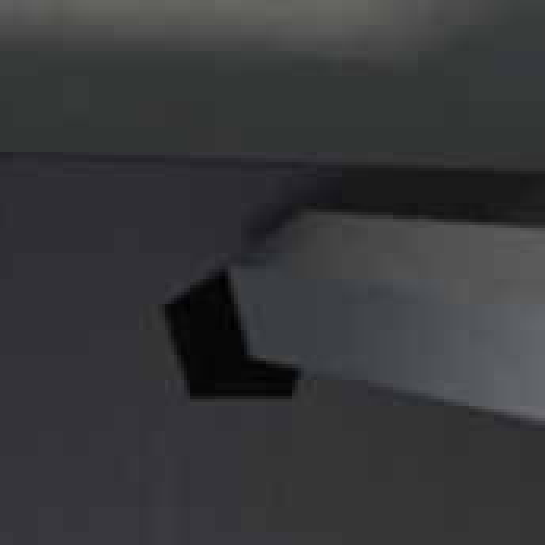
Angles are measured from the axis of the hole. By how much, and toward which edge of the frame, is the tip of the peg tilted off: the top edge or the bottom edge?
1.7° toward the top edge
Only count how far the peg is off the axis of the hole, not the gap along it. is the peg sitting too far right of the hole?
yes
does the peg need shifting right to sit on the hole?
no
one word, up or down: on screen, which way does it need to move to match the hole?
down
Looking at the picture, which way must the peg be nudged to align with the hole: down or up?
Down
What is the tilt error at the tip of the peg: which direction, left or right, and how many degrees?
Left, 25.9°
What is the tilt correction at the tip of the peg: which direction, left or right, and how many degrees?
Right, 25.9°
